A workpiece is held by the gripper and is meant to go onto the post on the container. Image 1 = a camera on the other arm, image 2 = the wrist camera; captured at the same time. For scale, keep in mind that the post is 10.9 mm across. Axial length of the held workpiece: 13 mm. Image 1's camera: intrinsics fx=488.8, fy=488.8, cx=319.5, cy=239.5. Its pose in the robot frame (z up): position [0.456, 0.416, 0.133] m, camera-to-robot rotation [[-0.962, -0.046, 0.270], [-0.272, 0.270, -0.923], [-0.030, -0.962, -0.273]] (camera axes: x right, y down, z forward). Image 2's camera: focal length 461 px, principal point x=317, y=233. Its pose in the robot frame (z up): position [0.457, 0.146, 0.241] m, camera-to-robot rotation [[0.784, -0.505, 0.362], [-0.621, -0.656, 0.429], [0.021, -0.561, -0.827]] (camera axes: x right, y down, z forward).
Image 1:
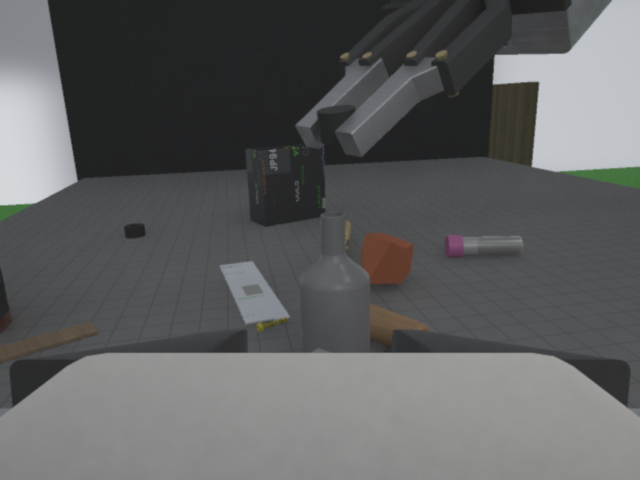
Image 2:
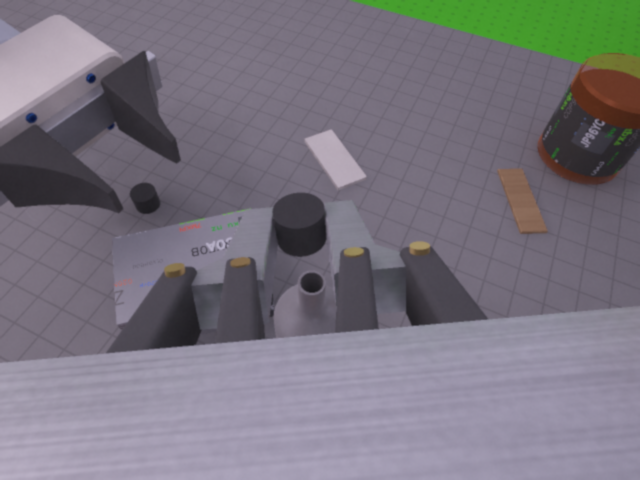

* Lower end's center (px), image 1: x=339, y=139
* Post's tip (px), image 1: x=332, y=214
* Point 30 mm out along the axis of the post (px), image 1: x=331, y=145
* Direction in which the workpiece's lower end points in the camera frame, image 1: [0.12, 0.90, 0.43]
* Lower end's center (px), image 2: x=302, y=238
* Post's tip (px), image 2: x=311, y=282
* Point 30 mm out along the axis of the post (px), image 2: x=313, y=239
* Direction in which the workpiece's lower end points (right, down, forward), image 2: [0.06, 0.69, 0.72]
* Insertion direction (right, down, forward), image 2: [-0.02, 0.56, 0.83]
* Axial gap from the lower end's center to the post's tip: 32.6 mm
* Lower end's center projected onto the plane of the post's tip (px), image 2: x=302, y=286
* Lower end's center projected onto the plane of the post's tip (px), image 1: x=340, y=215

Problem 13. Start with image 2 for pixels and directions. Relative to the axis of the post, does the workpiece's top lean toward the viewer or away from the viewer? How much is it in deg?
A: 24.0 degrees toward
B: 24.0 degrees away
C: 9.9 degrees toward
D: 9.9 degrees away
D

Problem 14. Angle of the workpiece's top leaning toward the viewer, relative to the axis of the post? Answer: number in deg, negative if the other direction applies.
-9.9

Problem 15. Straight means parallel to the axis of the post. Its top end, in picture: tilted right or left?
left

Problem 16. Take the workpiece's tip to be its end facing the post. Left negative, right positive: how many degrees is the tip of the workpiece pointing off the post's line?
4.7°

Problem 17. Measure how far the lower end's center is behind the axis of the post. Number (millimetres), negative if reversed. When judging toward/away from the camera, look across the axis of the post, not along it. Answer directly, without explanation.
-1.5

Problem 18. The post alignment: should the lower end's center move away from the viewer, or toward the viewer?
Away
